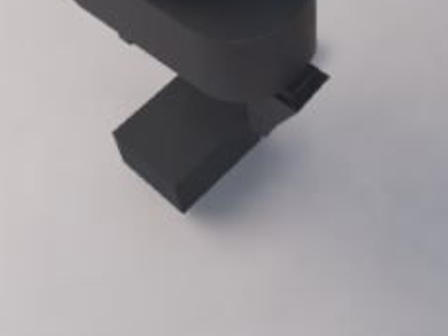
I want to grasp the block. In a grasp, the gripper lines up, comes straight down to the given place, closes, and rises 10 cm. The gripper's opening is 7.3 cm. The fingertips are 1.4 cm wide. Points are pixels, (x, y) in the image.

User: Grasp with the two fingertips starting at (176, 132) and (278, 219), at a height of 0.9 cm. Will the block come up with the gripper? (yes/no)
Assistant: no
